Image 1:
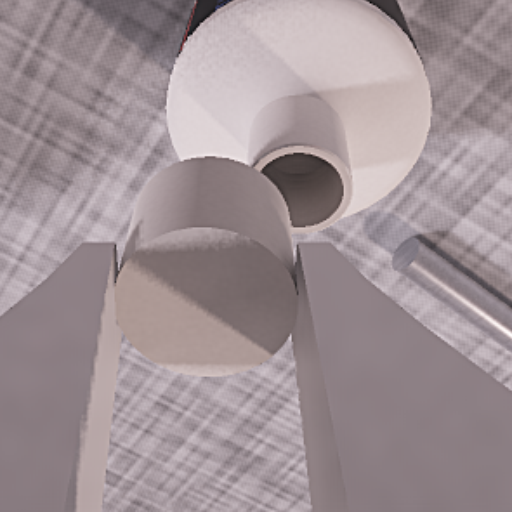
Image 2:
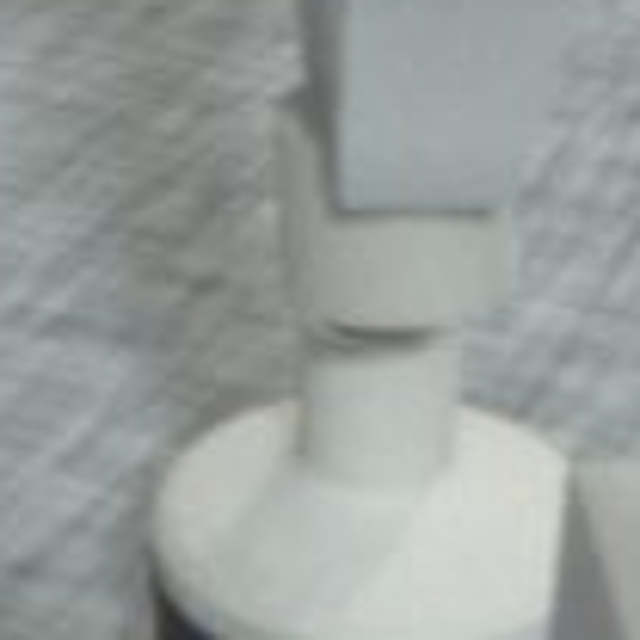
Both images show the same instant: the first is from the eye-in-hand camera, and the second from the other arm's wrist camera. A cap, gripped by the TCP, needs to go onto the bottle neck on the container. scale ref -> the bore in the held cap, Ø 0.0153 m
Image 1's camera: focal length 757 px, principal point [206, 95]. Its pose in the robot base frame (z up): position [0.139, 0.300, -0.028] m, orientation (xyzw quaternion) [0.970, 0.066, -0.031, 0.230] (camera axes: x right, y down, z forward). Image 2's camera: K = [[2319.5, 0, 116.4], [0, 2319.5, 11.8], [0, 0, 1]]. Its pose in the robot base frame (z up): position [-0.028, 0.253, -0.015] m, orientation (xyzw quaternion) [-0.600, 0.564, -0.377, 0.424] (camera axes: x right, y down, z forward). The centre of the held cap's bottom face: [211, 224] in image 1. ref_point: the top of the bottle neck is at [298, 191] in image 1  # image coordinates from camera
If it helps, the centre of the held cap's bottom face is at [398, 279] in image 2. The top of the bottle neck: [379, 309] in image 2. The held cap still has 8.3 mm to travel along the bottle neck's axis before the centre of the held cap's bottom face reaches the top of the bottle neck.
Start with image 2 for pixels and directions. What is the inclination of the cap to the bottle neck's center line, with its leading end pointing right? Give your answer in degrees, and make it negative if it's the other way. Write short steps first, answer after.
Leading end at [398, 279]
10 mm back along its center line: [393, 164]
If it were straight, that would be at [400, 165]
The difference has a component of 7.3 px left
At about 12.83 px/mm, that's 7.3 / 12.83 = 0.6 mm
Its rear end leans asin(0.6 / 10) = 3° that way, so its leading end points right
Answer: 3
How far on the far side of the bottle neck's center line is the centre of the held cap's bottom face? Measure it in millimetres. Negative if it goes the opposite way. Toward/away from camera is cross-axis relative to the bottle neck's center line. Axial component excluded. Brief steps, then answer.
Image 2: leading end at [398, 279], bottle neck at [379, 309]
Image 1: leading end at [211, 224], bottle neck at [298, 191]
Let g be the gap along the axis, d the offset away from image 2's camera, and s the offset to the right in image 2
s ≈ 1.5 mm
In image 2 it looks 2.4 mm out along the axis: 0.88 g + 0.47 d = 2.4
In image 1 it looks -10.4 mm across the axis (right is positive): 0.97 d - 0.23 s = -10.4
Solving: g = 8.3 mm, d = -10.4 mm
Answer: -10.4
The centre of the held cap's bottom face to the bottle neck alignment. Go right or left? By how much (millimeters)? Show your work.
Leading end at [398, 279], bottle neck at [379, 309]
Gap along the axis ≈ 8.3 mm
Pushed straight on, it lands at [396, 371]
Its miss has a component of 18.1 px right
Scale that way ≈ 12.08 px/mm
Offset = 18.1 / 12.08 = 1.5 mm
Answer: left, 1.5 mm
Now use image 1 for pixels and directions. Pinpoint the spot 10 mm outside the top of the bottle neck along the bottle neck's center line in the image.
[300, 239]
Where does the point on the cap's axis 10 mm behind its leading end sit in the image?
[207, 276]
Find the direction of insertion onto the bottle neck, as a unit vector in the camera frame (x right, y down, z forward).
[0.09, -0.44, 0.89]
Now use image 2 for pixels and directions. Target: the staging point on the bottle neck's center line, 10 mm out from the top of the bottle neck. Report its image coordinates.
[381, 204]
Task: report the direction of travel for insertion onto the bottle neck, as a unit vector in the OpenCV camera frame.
[0.03, 0.93, 0.36]
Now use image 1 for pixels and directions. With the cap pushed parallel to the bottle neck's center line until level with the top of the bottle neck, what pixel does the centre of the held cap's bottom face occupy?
[216, 186]
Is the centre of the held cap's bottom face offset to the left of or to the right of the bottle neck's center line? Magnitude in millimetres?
left, 10.5 mm
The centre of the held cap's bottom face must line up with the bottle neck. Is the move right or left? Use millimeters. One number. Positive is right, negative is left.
10.5
